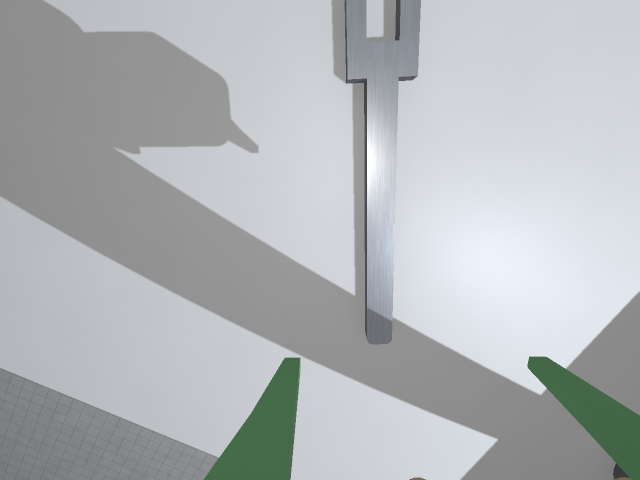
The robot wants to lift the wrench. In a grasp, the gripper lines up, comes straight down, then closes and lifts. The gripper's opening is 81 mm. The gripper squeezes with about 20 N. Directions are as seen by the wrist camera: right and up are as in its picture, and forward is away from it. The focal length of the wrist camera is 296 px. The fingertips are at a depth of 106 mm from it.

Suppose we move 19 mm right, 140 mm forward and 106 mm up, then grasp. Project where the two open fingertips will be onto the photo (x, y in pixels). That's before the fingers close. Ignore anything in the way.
[335, 165] and [432, 164]

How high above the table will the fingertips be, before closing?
8 mm

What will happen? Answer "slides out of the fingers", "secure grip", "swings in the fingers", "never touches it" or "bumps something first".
secure grip
